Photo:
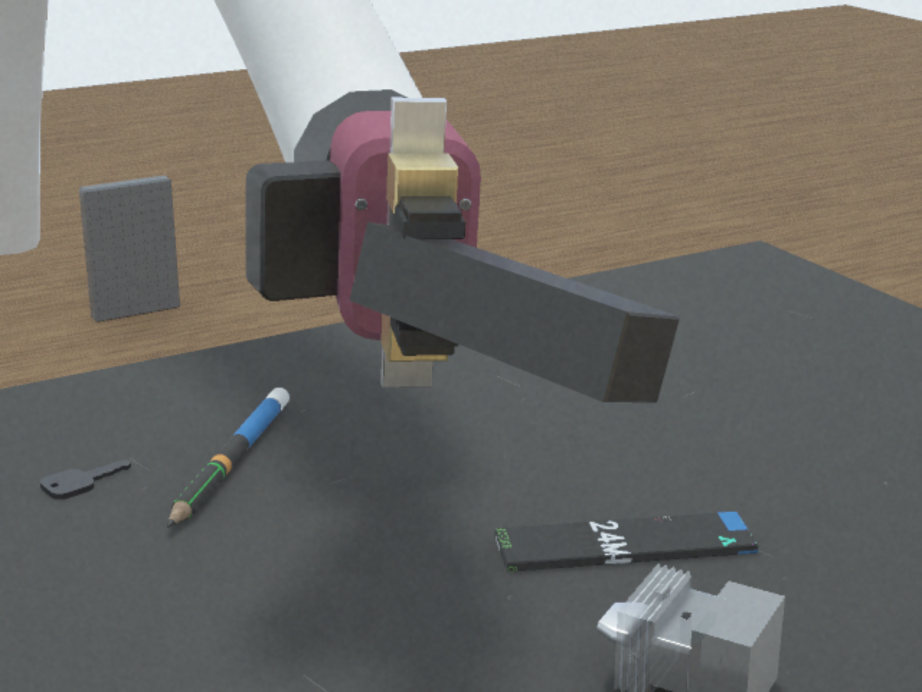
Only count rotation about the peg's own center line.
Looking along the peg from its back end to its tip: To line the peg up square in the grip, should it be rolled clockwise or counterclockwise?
clockwise
